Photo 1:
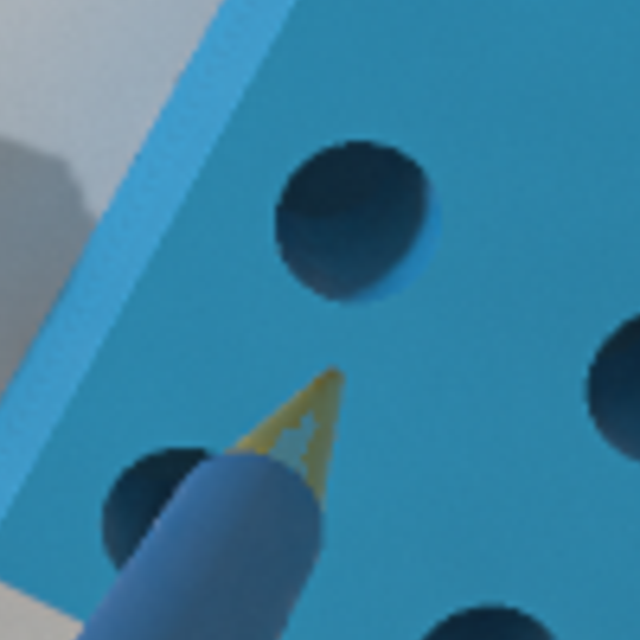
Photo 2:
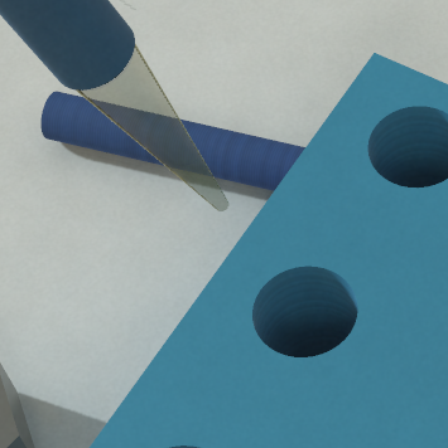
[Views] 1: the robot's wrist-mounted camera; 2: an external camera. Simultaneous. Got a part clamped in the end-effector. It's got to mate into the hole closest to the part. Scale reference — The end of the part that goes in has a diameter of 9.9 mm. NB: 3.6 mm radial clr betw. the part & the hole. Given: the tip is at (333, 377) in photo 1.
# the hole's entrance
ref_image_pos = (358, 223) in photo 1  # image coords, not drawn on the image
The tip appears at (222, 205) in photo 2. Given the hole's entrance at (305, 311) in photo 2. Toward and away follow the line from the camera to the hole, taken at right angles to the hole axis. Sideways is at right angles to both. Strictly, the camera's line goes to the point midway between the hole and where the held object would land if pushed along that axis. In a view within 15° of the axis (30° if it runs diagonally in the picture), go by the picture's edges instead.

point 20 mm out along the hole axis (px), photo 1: (386, 277)
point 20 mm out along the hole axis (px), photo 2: (289, 246)
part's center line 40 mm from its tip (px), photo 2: (78, 34)
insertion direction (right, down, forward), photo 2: [-0.02, 0.49, 0.87]
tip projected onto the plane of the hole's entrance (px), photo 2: (260, 332)
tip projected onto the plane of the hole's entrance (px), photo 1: (288, 259)
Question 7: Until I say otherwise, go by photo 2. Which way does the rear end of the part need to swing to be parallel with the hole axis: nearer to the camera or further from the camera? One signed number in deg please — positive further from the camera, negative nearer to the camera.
-6
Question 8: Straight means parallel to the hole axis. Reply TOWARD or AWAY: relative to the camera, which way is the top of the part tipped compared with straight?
AWAY
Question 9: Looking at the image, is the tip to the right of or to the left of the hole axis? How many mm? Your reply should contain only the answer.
left, 7.8 mm
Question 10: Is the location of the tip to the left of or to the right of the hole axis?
left
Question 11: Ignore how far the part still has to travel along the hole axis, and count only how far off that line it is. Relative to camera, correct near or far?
Far
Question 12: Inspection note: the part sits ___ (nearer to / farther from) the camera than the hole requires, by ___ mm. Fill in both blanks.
Nearer to, 1.7 mm
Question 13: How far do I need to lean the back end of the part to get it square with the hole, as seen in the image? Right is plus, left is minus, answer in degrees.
16°
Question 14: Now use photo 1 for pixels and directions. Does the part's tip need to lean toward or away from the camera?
It needs to lean toward the camera.
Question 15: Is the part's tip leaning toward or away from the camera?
It's leaning away from the camera.
